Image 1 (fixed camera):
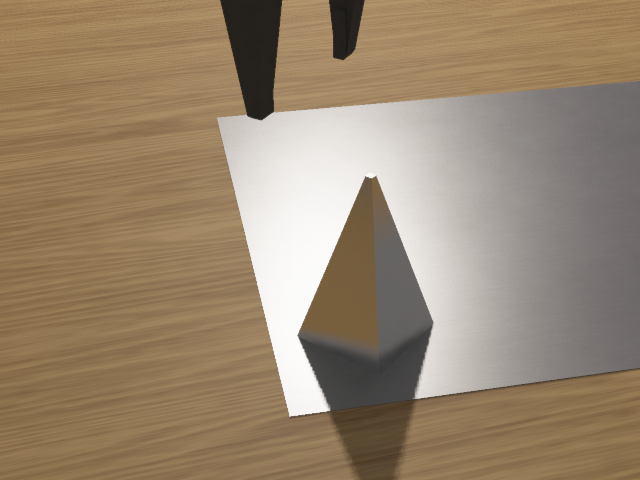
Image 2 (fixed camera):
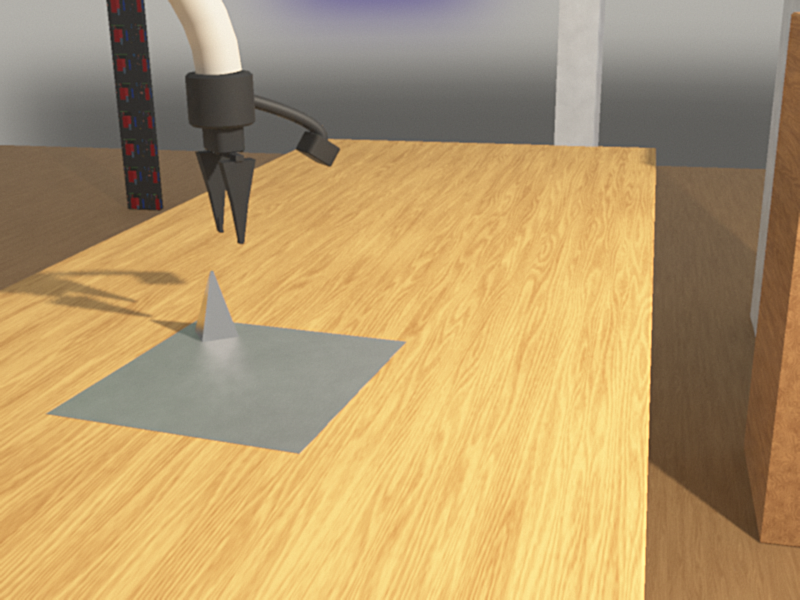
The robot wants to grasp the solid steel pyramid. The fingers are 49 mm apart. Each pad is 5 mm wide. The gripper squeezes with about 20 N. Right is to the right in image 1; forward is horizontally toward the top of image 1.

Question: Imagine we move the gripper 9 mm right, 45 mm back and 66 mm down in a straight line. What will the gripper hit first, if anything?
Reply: The solid steel pyramid
